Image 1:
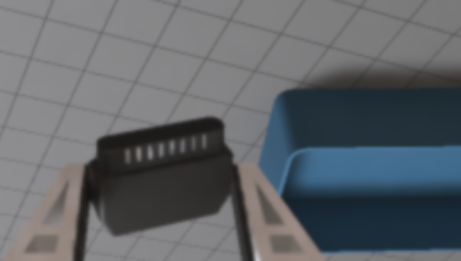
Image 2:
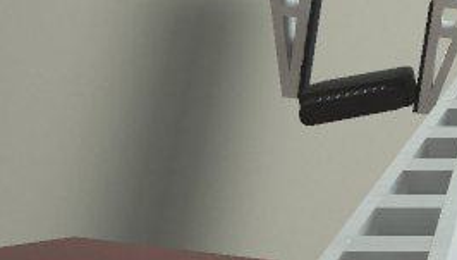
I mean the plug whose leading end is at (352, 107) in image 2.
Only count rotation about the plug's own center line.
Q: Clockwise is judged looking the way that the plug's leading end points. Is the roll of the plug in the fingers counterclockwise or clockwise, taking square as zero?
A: Clockwise

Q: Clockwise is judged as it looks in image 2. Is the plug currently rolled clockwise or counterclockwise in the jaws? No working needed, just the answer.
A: Counterclockwise

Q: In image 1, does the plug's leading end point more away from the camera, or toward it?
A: Toward
